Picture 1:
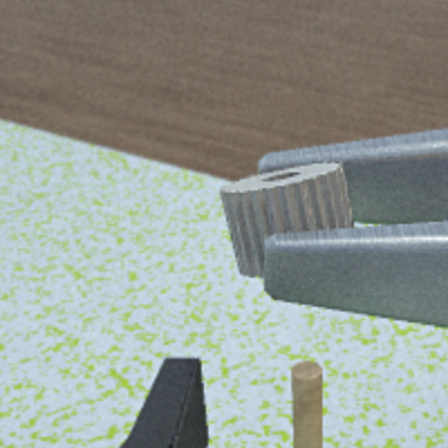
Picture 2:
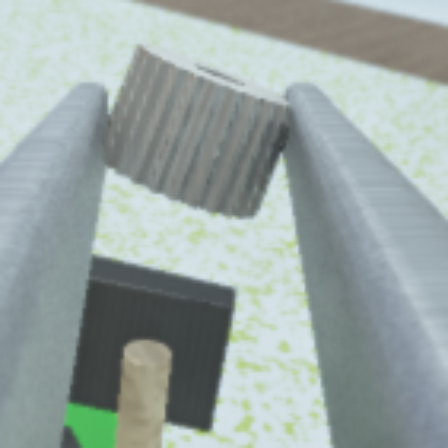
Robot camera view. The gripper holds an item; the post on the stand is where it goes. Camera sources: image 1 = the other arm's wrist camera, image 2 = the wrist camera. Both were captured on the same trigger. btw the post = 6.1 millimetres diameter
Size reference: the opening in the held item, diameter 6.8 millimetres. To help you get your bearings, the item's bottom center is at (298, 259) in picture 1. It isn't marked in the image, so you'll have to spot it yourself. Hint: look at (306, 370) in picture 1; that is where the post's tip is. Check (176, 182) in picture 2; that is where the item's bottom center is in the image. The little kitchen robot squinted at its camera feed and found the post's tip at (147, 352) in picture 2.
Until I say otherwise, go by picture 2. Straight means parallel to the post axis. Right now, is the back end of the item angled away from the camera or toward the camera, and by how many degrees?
Away from the camera, 10 degrees
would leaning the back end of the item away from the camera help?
no
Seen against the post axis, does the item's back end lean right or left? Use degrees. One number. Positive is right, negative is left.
15
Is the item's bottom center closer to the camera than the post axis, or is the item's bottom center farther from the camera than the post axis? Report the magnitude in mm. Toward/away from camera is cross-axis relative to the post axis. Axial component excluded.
farther, 1 mm
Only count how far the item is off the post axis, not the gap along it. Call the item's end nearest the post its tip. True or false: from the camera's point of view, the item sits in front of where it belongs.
False
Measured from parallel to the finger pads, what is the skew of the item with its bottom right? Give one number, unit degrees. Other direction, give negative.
-21
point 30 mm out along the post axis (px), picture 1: (304, 227)
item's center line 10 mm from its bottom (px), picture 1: (286, 202)
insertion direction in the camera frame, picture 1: [0.00, 0.80, 0.61]
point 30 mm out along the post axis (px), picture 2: (169, 131)
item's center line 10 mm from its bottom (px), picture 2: (205, 107)
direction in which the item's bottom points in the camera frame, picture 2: [-0.36, 0.93, 0.05]
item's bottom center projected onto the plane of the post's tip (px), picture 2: (159, 349)
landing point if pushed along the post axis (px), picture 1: (301, 365)
